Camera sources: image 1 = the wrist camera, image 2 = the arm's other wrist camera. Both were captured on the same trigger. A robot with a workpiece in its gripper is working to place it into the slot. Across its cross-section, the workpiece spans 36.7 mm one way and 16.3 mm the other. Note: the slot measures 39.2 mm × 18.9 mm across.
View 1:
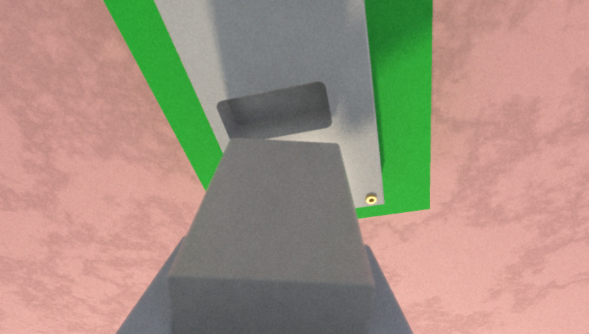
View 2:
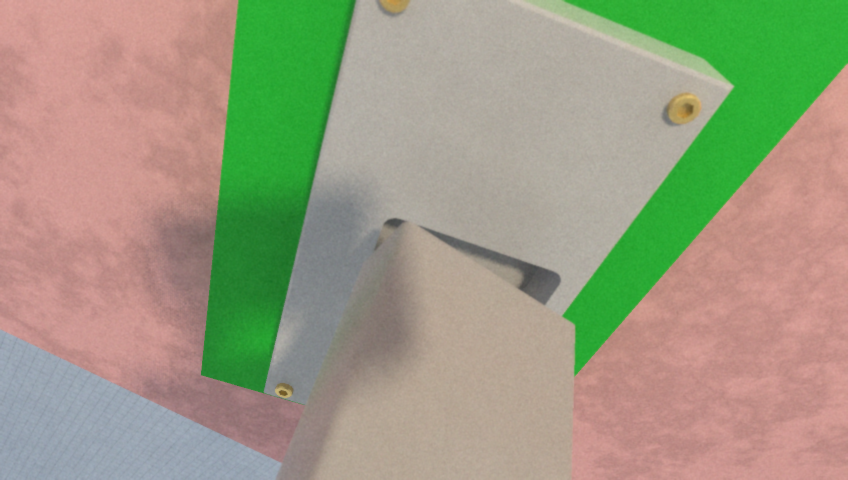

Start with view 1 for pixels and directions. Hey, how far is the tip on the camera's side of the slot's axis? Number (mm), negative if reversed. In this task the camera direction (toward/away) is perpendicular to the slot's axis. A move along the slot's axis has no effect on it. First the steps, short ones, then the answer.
View 1: tip at (283, 162), slot at (274, 114)
View 2: tip at (468, 295), slot at (461, 277)
Let g be the gap along the axis, d the offset away from view 1's camera, and s the offset to the right in view 1
s ≈ 4.8 mm
In view 1 it looks 15.4 mm out along the axis: 0.52 g + 0.86 d - 0.03 s = 15.4
In view 2 it looks 3.1 mm out along the axis: 0.66 g - 0.59 d - 0.47 s = 3.1
Solving: g = 15.8 mm, d = 8.5 mm
Answer: -8.5
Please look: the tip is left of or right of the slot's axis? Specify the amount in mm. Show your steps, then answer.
Tip at (283, 162), slot at (274, 114)
Gap along the axis ≈ 15.8 mm
Pushed straight in, it lands at (285, 136)
Its miss has a component of 13.1 px right
Scale that way ≈ 2.73 px/mm
Offset = 13.1 / 2.73 = 4.8 mm
Answer: 4.8 mm right
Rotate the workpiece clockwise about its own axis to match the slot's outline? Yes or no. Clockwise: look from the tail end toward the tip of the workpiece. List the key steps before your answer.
Across its tip, its midline runs from (229, 159) to (337, 165)
Matched to the slot, that would run from (232, 172) to (337, 151)
So it's rolled about 16° clockwise
Answer: No
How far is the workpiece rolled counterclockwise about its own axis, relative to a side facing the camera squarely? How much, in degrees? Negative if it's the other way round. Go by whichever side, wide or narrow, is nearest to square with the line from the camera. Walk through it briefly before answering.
Across its tip, its midline runs from (229, 159) to (337, 165)
Square to the camera, that would run from (229, 157) to (337, 167)
So it's rolled about 3° counterclockwise
Answer: +3
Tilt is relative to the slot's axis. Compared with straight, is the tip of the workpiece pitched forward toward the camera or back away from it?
The tip is pitched back away from the camera.
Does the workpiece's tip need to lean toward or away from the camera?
It needs to lean toward the camera.
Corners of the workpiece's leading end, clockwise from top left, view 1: (228, 137), (340, 143), (335, 185), (230, 180)
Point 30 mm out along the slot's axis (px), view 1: (267, 168)
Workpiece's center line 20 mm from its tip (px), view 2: (447, 399)
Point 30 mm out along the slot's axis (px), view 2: (453, 395)
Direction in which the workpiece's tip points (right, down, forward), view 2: [0.22, -0.71, 0.67]
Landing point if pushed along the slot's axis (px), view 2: (471, 242)
